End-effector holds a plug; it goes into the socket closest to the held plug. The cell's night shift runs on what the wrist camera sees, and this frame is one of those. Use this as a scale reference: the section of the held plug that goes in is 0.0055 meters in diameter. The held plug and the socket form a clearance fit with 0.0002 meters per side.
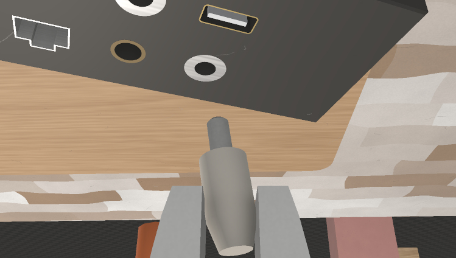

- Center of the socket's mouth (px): (205,68)
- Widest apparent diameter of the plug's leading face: 15 px
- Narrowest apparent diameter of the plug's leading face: 8 px
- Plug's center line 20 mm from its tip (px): (227,193)
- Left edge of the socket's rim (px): (194,68)
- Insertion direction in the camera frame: [0.00, -0.88, 0.47]
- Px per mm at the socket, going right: 3.7
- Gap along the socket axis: 16.3 mm
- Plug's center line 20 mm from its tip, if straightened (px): (215,194)
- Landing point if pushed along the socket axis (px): (218,69)
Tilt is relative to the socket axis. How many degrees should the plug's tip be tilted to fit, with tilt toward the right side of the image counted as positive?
8°
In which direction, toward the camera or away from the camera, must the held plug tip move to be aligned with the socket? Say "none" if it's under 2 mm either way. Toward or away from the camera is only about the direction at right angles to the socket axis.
none
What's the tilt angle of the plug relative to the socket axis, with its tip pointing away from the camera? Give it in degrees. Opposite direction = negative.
1
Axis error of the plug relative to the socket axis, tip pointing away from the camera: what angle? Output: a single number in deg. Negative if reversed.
1
